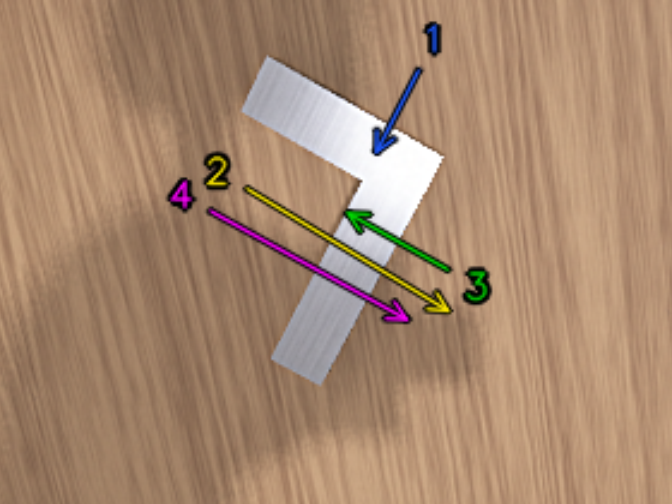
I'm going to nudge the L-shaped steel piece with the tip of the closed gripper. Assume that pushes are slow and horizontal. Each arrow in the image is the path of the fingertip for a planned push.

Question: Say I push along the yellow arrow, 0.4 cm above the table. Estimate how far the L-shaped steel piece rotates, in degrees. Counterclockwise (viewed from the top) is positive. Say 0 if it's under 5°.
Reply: 30
